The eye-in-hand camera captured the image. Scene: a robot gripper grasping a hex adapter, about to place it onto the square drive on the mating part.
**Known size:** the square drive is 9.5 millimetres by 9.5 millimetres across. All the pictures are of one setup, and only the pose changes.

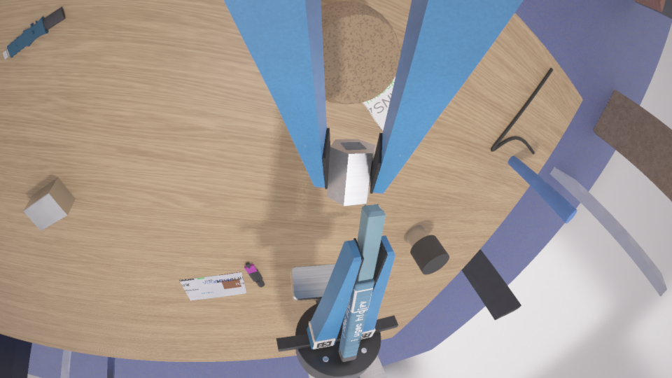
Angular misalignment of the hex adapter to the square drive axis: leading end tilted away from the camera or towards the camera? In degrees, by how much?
0°
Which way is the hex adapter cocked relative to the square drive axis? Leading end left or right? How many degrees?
0°
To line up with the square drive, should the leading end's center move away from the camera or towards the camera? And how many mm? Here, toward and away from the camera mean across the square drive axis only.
1 mm towards
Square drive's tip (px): (374, 207)

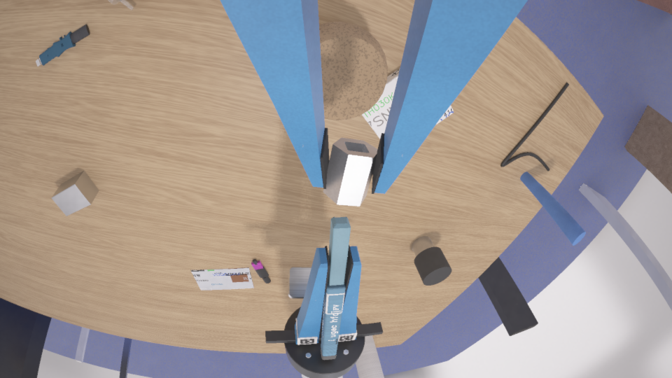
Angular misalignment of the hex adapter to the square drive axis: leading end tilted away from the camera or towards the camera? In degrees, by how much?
2° away
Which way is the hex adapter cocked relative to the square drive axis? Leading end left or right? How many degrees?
7° left
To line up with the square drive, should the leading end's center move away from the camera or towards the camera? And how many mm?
5 mm away
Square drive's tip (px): (340, 220)

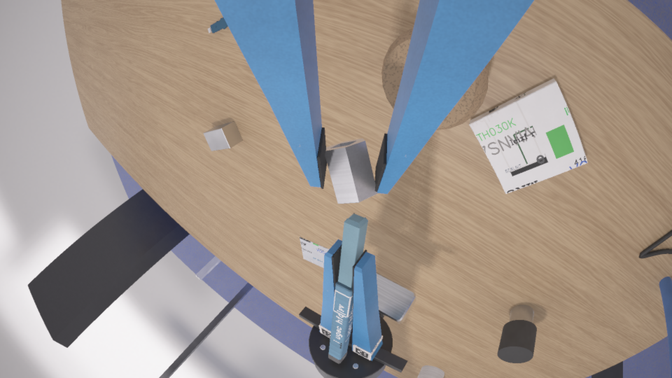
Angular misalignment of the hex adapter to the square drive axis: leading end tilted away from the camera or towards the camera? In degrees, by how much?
10° towards
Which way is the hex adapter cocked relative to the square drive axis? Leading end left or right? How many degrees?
20° right
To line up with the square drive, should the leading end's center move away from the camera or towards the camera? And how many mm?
2 mm away
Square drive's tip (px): (356, 218)
